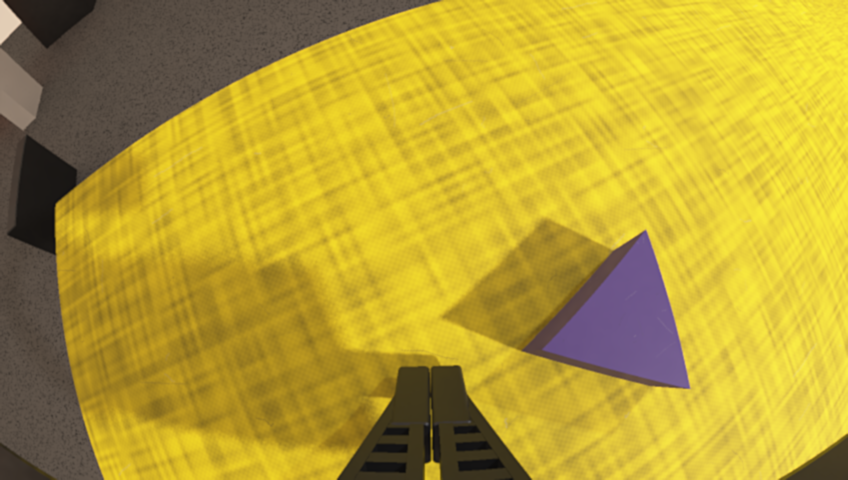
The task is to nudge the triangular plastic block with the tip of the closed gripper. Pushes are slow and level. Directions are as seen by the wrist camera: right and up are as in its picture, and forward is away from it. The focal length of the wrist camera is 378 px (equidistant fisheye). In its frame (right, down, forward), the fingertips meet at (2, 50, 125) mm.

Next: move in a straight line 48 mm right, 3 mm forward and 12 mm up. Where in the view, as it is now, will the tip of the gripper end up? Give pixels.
(560, 343)

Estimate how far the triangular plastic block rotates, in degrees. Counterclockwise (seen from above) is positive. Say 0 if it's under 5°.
0

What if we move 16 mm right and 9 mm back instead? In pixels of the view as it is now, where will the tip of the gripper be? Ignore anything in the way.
(479, 393)
